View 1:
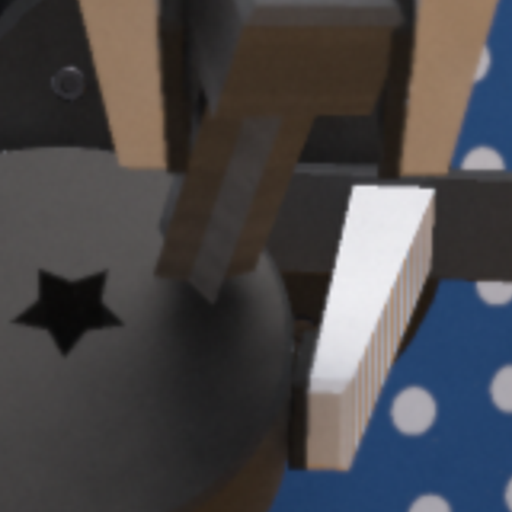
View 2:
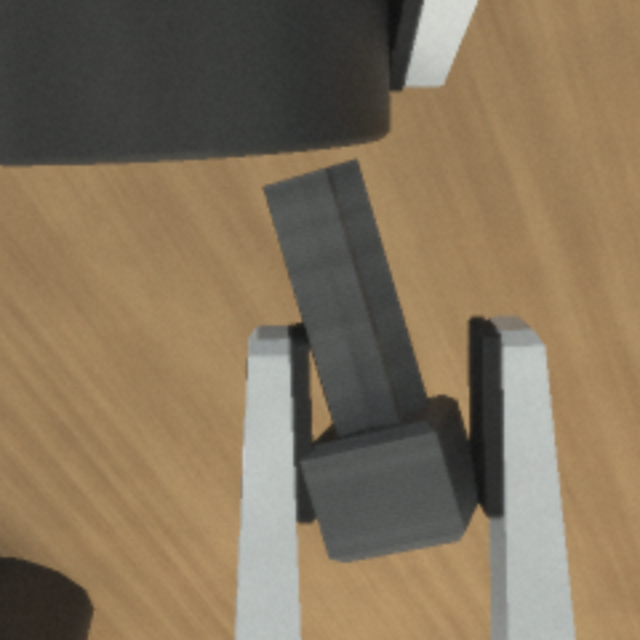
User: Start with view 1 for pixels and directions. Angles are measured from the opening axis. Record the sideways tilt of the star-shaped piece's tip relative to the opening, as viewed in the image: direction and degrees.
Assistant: Left, 14.7°
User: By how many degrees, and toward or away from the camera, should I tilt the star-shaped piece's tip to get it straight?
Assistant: 2.9 degrees, away from the camera.
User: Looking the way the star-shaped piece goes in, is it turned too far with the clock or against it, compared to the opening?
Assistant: Against it
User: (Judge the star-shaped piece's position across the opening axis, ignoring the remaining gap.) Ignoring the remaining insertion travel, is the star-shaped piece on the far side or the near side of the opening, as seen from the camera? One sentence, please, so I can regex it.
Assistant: It is on the far side.
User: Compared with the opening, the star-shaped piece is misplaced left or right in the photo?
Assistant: Right
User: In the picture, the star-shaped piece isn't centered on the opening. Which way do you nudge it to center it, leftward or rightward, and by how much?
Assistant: Leftward, 12.2 mm
